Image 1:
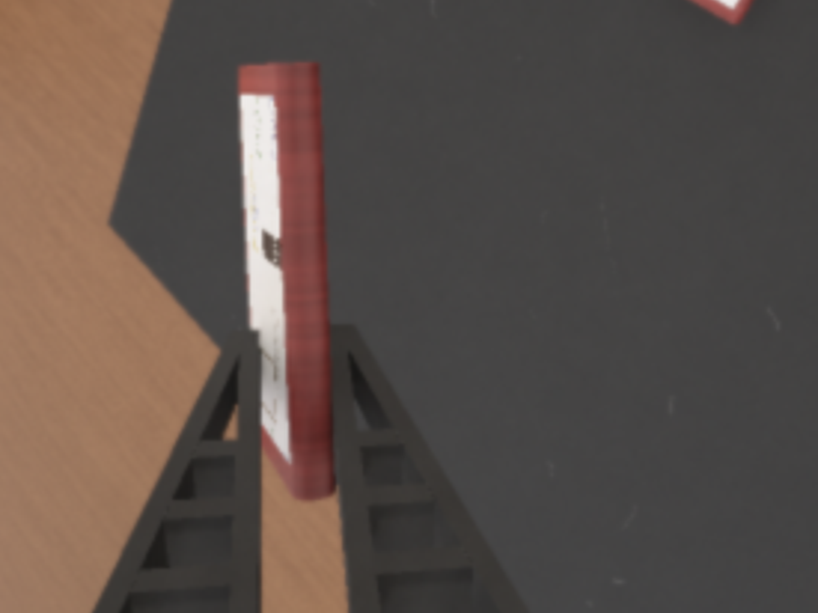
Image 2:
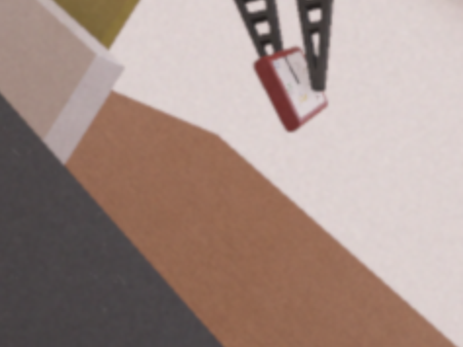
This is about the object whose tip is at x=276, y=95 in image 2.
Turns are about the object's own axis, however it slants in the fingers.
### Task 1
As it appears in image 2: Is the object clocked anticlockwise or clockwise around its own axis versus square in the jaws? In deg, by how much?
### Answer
14° anticlockwise

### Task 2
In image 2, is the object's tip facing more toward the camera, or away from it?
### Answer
toward
